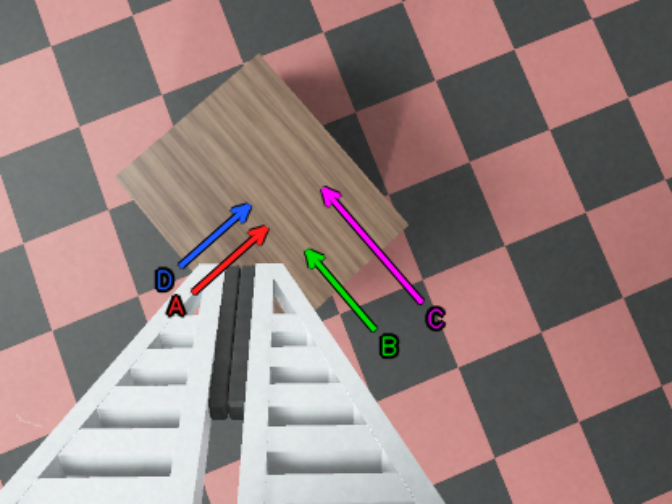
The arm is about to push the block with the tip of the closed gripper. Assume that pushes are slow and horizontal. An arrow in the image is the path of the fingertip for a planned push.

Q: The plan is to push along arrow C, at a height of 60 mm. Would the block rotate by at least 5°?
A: Yes
